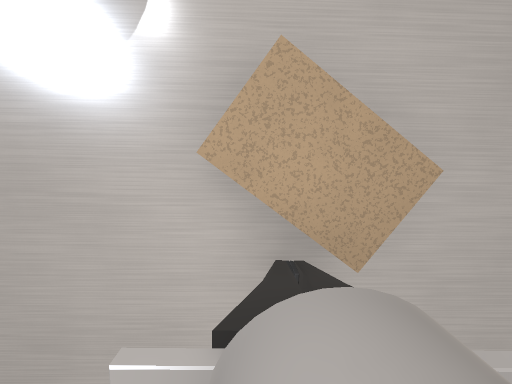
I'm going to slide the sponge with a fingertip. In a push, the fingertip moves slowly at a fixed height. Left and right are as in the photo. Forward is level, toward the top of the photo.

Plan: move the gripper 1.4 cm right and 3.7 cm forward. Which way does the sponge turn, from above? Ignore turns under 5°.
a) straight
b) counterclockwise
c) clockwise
b

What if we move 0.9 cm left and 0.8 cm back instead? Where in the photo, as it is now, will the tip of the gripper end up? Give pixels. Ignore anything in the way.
[272, 287]

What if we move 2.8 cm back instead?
[287, 320]
